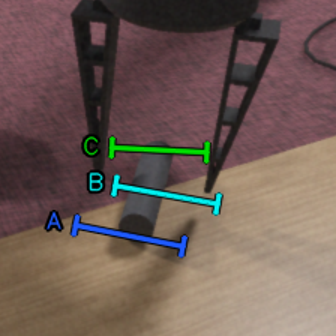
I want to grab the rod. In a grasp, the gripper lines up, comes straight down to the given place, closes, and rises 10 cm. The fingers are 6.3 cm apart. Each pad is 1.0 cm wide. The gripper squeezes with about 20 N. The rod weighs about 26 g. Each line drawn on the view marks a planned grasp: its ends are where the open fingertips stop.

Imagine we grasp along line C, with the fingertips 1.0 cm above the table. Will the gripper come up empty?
Yes
